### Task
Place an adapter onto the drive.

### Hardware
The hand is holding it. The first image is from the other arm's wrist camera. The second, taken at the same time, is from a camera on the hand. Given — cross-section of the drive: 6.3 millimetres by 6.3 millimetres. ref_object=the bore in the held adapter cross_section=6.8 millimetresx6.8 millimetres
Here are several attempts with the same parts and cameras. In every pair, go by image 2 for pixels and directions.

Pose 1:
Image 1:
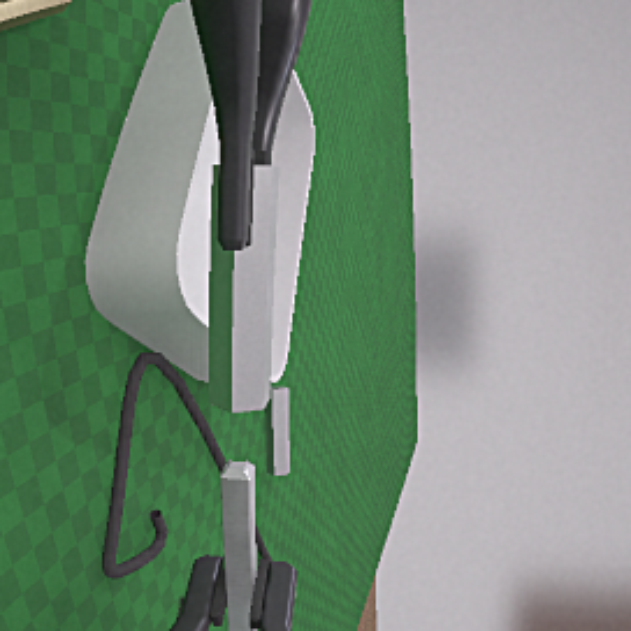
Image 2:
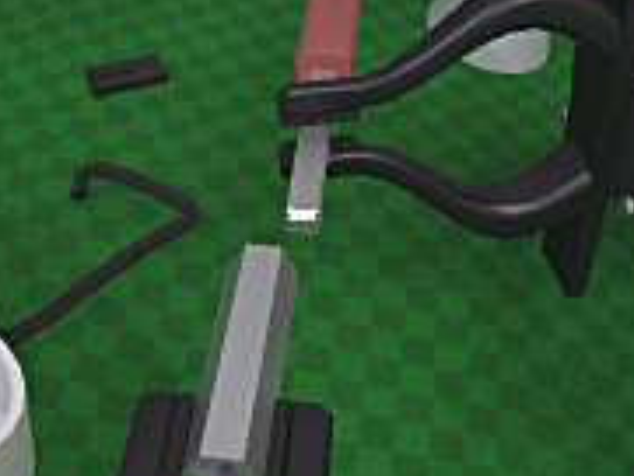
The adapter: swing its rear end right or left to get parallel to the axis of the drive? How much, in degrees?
right, 1 degree
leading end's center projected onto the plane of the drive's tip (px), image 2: (271, 227)

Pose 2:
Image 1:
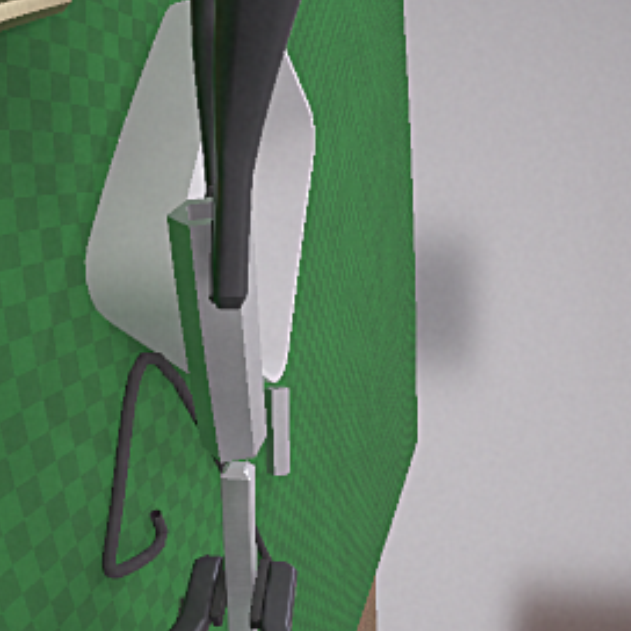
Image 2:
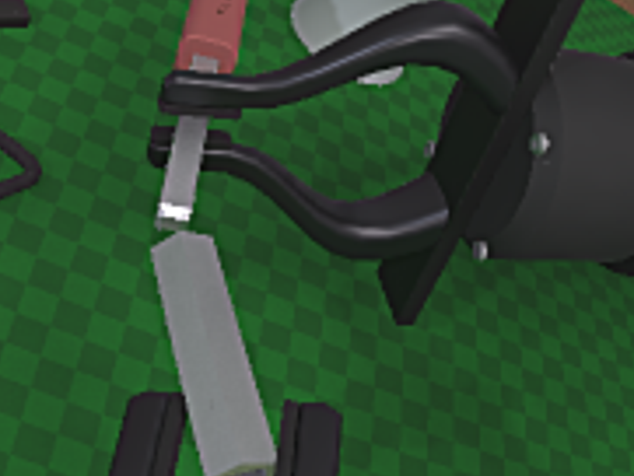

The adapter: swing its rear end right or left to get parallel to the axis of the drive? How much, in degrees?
left, 18 degrees
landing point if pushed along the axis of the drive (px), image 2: (187, 227)

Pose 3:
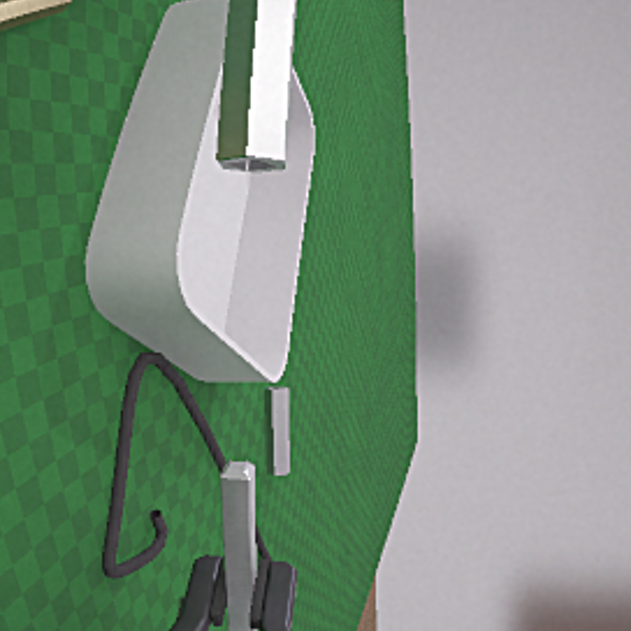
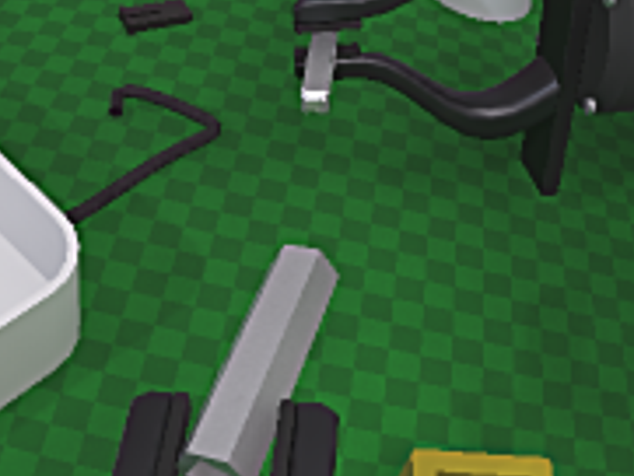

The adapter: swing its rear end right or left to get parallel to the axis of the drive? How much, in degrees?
right, 12 degrees
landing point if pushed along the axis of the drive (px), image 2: (327, 96)
